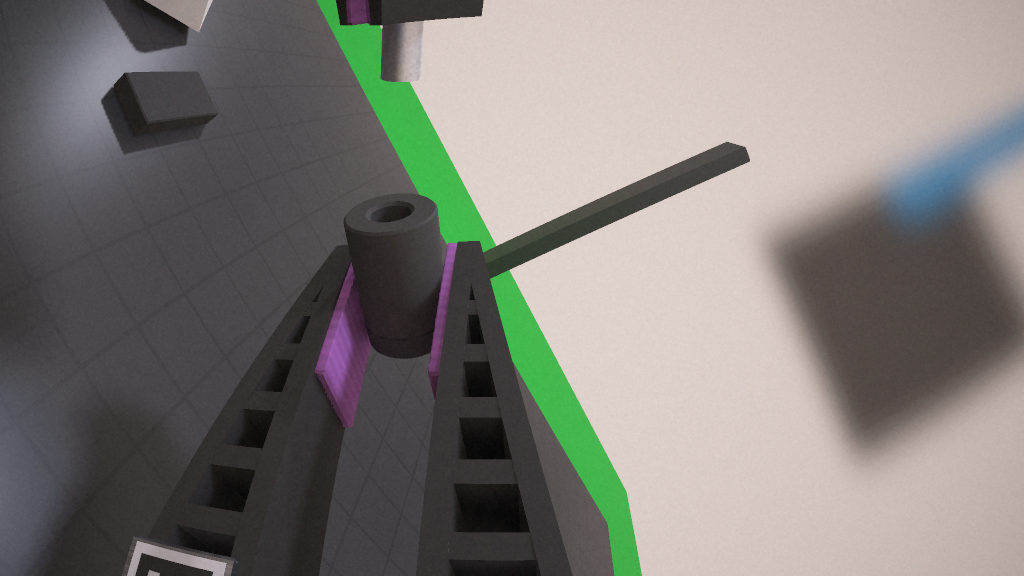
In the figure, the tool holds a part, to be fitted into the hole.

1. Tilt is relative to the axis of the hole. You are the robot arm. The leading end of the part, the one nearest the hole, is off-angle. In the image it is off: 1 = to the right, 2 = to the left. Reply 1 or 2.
2

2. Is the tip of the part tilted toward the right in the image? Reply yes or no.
no

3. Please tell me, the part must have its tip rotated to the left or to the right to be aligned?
To the right.

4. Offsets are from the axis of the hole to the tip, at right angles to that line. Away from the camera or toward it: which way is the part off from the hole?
away

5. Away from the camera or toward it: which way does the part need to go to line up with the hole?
toward

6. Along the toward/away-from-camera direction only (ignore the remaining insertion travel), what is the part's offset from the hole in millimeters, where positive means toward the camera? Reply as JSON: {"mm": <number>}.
{"mm": -7.1}

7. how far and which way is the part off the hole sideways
4.4 mm right

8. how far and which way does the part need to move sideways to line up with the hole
4.4 mm left

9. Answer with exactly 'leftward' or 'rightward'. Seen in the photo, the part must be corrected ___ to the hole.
leftward
